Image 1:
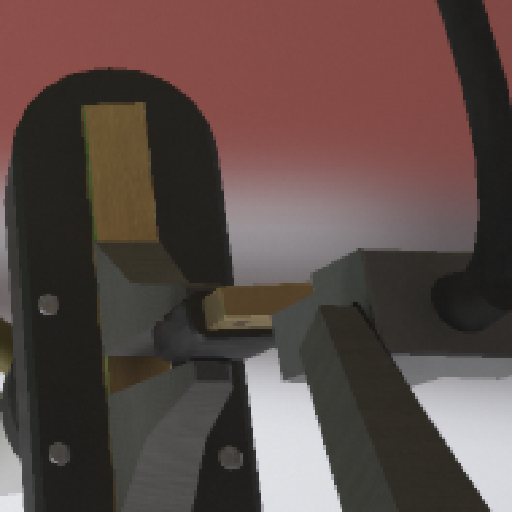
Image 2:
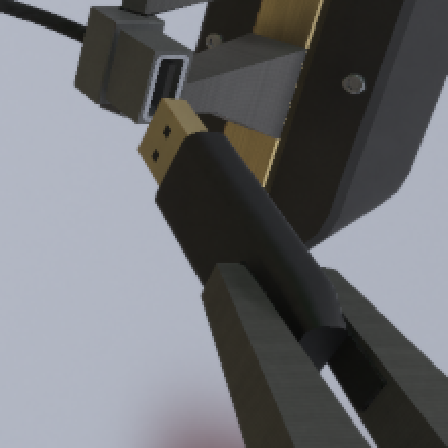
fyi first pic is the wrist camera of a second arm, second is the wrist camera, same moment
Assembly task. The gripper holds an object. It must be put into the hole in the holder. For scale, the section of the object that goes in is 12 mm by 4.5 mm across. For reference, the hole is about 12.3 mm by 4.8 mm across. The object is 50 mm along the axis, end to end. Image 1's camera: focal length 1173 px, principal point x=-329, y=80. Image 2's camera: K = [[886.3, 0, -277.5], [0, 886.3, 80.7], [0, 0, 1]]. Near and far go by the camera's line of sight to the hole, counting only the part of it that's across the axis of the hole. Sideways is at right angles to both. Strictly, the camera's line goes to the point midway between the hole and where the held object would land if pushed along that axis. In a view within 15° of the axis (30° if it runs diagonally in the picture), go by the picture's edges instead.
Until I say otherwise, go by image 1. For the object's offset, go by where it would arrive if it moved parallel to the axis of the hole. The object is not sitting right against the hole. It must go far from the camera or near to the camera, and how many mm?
Near to the camera, by 4.5 mm.

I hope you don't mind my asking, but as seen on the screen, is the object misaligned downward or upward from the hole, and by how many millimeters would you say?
Upward, 9.1 mm

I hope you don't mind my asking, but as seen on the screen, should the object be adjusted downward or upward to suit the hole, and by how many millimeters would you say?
Downward, 9.1 mm

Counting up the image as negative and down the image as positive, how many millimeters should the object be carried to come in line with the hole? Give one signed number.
+9.1 mm

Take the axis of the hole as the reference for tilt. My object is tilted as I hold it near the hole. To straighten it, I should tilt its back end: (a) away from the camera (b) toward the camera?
b

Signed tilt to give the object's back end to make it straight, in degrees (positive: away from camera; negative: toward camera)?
-14.0°
